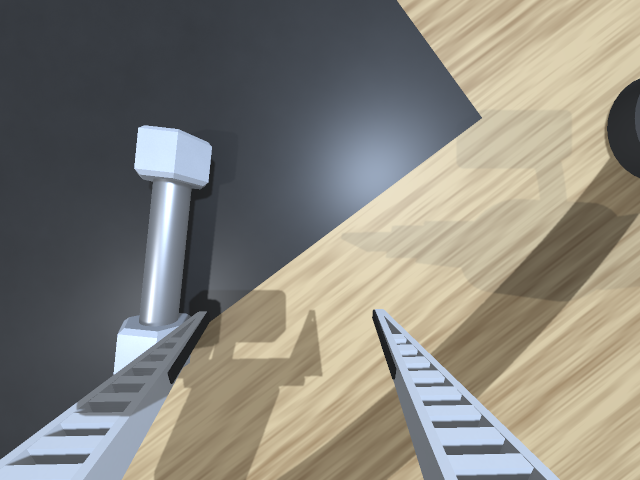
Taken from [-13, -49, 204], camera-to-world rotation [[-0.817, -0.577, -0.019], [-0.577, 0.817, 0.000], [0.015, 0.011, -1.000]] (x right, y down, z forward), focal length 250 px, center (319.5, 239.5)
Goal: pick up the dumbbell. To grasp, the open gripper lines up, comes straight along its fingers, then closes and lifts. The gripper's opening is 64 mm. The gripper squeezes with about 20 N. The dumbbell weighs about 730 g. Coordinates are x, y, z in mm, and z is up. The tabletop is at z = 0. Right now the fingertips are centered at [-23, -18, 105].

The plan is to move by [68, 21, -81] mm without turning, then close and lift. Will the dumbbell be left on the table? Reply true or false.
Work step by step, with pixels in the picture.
Open fingertips: [162, 250] and [252, 249]
Their height above the table: 24 mm
Way in: a finger hits the dumbbell at [154, 259].
Answer: true

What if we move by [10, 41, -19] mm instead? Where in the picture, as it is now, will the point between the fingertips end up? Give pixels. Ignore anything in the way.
[229, 361]
